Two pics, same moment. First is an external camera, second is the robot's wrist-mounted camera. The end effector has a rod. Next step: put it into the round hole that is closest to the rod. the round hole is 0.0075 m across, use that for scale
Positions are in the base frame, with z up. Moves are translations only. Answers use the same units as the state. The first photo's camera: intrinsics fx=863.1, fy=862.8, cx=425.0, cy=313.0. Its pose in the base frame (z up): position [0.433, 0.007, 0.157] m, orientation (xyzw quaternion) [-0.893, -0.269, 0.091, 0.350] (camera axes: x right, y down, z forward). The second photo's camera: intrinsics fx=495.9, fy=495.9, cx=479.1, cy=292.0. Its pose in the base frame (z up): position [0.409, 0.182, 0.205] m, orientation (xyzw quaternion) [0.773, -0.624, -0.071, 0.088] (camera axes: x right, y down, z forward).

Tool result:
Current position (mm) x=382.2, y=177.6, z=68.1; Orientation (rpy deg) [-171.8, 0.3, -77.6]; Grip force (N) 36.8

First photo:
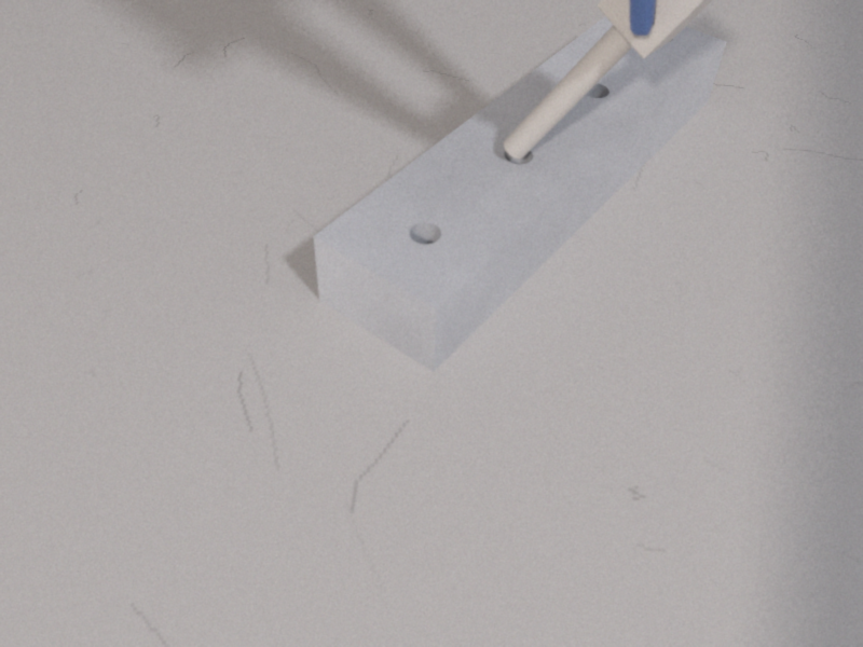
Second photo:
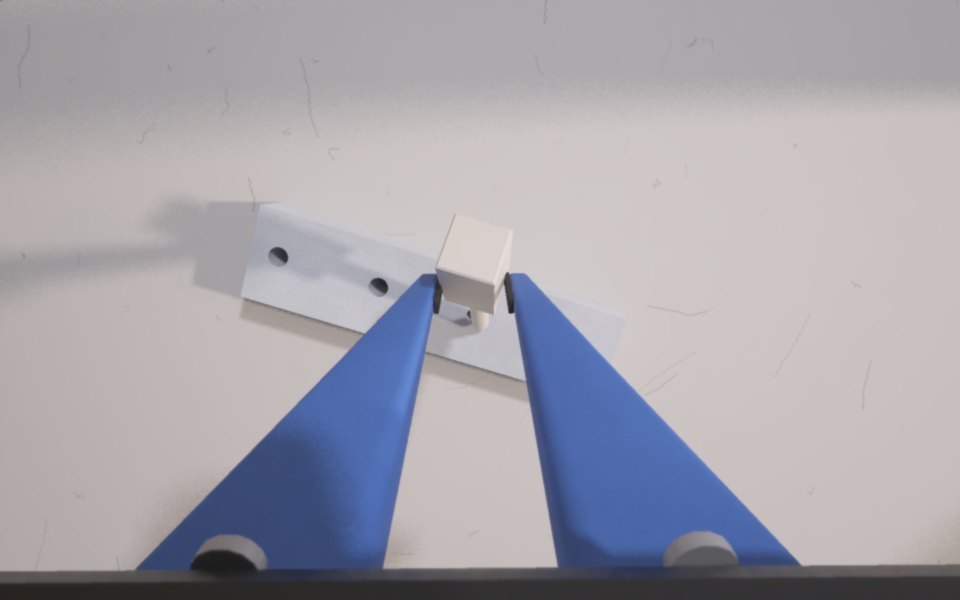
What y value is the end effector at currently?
177.6 mm
